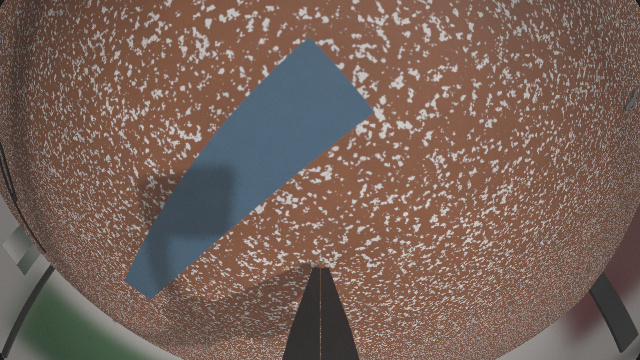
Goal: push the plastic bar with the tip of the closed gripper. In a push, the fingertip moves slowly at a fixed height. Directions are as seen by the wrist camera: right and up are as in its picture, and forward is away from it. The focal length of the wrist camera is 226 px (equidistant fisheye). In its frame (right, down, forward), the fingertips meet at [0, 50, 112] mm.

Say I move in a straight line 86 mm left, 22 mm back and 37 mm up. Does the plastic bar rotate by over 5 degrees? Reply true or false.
true

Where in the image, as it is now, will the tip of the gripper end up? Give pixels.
[147, 205]

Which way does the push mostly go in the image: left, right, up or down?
left
